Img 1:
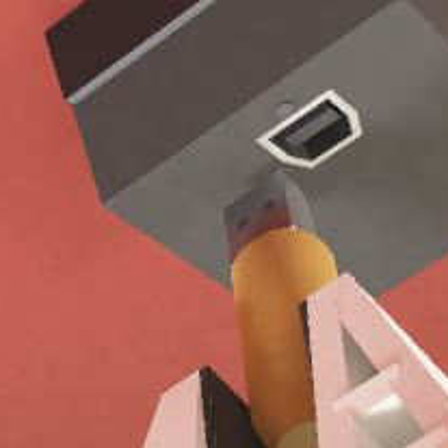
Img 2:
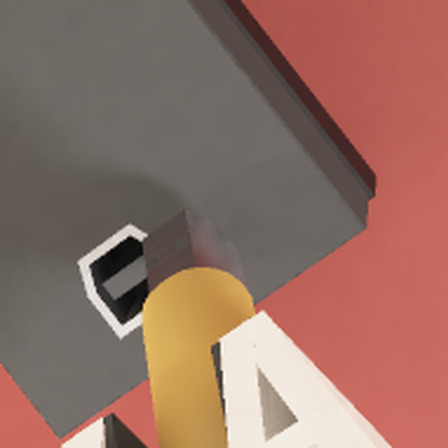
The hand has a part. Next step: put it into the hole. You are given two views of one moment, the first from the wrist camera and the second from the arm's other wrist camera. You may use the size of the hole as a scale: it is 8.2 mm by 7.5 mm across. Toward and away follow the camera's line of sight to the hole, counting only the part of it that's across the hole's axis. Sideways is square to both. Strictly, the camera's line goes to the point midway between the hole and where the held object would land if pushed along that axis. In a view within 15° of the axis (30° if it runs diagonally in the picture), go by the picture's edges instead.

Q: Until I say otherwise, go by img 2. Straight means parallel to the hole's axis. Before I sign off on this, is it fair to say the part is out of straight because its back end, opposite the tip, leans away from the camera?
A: Yes

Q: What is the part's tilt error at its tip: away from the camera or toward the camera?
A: The tip is off by 12° toward the camera.

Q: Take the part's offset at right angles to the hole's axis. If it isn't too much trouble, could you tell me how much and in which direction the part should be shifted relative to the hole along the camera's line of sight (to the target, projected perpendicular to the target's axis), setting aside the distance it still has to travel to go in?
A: 7.4 mm away from the camera

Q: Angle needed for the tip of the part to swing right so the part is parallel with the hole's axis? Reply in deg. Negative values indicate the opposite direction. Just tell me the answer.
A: 19

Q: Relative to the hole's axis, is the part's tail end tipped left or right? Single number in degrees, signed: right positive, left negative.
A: 19
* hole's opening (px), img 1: (314, 133)
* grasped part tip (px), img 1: (271, 209)
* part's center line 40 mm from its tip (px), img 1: (314, 439)
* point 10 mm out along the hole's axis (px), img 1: (343, 199)
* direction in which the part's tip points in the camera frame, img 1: [0.03, -0.49, 0.87]
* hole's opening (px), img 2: (130, 277)
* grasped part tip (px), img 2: (184, 246)
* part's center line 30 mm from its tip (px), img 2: (218, 423)
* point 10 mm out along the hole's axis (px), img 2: (116, 301)
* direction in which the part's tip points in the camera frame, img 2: [0.03, -0.49, 0.87]
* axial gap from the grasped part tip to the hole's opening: 5.6 mm
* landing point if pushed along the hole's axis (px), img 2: (190, 234)
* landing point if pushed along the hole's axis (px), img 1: (257, 172)

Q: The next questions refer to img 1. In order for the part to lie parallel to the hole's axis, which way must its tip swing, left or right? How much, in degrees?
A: left, 5°
